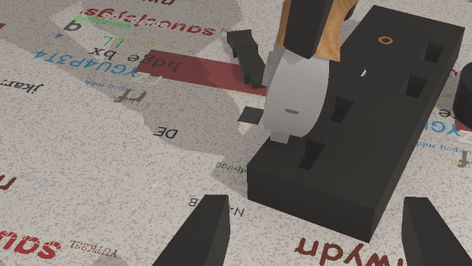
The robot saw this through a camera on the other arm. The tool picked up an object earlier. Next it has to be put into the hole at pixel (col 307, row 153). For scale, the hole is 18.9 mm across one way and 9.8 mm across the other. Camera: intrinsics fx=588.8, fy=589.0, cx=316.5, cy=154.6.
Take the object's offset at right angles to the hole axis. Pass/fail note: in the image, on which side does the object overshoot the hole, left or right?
Left
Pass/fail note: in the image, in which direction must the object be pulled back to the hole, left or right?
Right
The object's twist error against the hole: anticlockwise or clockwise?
The twist error is anticlockwise.
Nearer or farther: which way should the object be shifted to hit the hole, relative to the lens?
Nearer
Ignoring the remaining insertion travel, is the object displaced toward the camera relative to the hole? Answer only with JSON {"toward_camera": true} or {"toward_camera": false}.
{"toward_camera": false}
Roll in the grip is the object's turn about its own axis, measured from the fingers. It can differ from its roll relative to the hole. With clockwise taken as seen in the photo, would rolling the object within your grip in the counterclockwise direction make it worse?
Yes
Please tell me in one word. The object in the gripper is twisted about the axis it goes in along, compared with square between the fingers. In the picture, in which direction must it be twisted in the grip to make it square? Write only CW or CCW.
CW
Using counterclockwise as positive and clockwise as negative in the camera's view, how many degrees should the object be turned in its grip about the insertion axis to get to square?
-22°
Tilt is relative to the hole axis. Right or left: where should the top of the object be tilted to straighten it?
left
